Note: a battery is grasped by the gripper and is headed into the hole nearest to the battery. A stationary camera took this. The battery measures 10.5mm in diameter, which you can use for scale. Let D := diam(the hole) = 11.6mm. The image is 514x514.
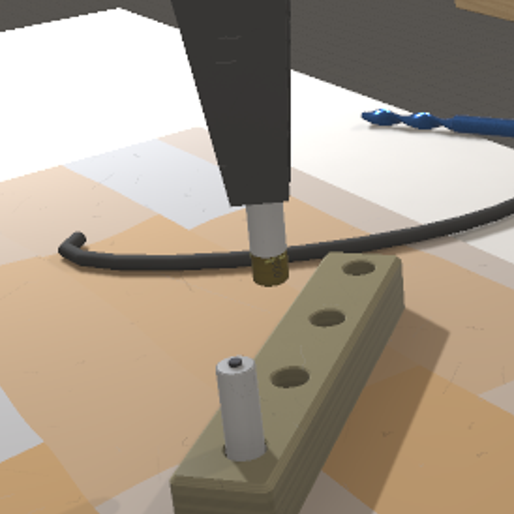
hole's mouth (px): [290, 376]
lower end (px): [271, 278]
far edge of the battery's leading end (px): [270, 269]
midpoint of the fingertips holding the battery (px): [261, 191]
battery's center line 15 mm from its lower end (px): [266, 232]
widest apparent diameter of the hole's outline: 39 px
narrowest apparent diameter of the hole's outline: 19 px
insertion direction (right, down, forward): [0.06, 0.93, 0.36]
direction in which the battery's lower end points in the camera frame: [0.03, 0.90, 0.44]
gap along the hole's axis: 31.2 mm
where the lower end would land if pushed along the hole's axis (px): [281, 372]
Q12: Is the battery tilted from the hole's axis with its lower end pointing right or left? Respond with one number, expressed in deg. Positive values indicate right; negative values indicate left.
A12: -1
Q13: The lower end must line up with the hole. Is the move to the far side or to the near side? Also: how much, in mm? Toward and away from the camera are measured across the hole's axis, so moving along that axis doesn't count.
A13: 3.2 mm to the near side
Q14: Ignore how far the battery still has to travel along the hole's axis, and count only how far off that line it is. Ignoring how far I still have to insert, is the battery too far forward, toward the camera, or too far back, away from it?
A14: It's too far back.
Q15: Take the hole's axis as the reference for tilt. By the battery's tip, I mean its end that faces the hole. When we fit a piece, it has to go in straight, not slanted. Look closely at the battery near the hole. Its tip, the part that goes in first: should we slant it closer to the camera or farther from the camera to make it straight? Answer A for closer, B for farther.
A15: A
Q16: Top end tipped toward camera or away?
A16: toward
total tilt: 5°
